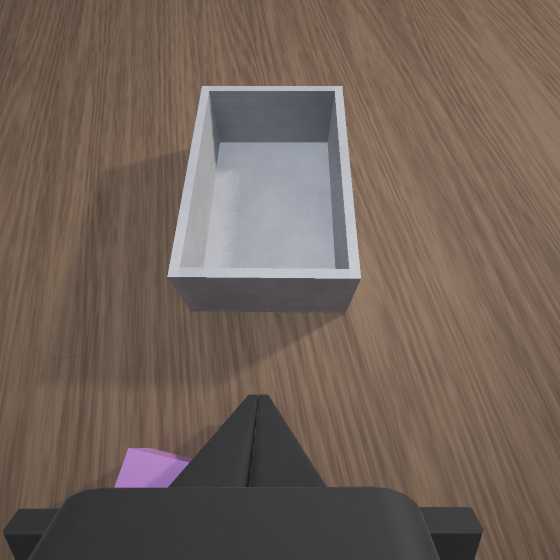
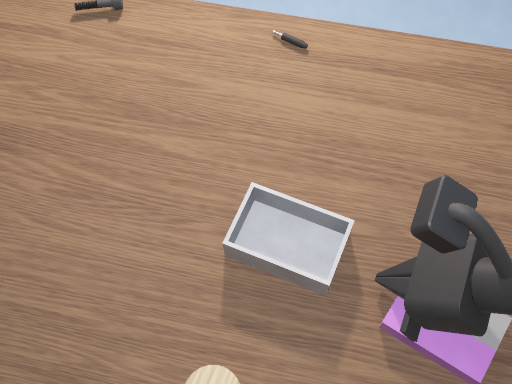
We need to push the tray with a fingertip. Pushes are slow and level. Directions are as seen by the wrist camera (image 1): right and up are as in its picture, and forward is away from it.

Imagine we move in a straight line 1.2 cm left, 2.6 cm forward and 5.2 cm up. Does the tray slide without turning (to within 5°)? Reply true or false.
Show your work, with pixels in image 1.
The push goes from [258, 400] to [236, 267].
In image 1, it goes mostly up.
The center of mass is at [270, 199]. Projected to the push's height, it's at [270, 205].
The push's line passes left of the center of mass.
Pushing up, left of the center of mass, turns it clockwise.
Answer: false

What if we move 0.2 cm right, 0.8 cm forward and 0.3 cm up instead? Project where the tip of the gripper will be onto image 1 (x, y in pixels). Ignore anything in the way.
[263, 385]

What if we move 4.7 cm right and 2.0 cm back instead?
[398, 421]
